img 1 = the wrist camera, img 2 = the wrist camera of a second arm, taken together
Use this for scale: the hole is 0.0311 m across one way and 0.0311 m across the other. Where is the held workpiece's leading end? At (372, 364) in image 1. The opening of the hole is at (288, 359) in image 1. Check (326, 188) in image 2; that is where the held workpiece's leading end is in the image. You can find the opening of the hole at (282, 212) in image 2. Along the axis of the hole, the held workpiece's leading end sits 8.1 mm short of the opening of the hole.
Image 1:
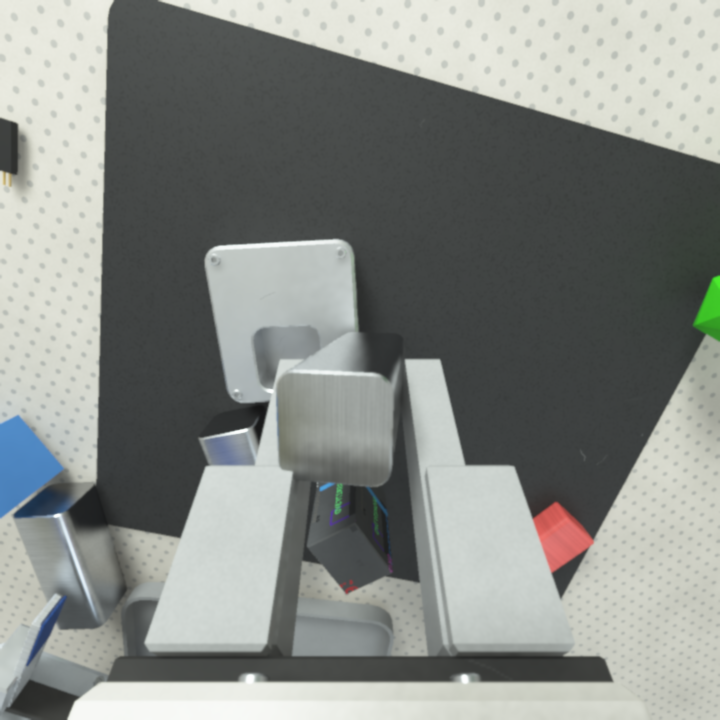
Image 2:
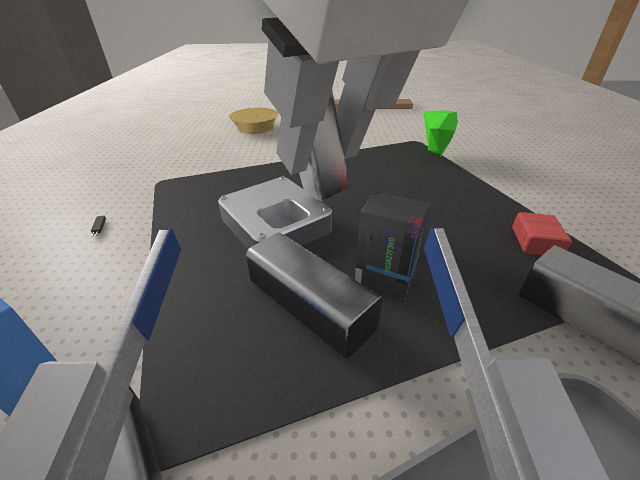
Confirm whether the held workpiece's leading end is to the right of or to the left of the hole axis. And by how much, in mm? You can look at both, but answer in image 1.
38.4 mm right

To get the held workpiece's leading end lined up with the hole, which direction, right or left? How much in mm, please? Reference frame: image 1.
38.4 mm left

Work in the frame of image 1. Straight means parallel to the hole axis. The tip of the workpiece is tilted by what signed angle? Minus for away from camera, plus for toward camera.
-5.1°

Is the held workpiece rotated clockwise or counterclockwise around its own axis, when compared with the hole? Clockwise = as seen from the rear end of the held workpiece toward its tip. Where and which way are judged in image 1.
clockwise

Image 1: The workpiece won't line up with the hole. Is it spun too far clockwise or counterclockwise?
It's spun 3.0° too far clockwise.

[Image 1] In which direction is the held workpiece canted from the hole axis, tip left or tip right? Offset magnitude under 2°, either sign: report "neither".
right

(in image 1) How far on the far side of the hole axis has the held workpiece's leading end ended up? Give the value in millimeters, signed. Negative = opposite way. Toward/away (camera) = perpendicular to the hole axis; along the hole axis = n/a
-10.1
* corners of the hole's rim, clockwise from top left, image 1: (250, 329), (318, 325), (323, 388), (260, 391)
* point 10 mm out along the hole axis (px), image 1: (284, 366)
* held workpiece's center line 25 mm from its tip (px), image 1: (364, 377)
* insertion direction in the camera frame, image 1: [0.00, -0.31, 0.95]
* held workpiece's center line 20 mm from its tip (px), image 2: (321, 165)
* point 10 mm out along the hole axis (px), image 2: (281, 201)
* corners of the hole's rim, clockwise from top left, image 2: (254, 210), (289, 198), (311, 215), (275, 229)
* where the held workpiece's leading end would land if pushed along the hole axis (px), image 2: (326, 197)
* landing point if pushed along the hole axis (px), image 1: (371, 358)

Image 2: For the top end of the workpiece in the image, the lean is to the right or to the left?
left

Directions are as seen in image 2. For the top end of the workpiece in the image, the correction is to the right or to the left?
right
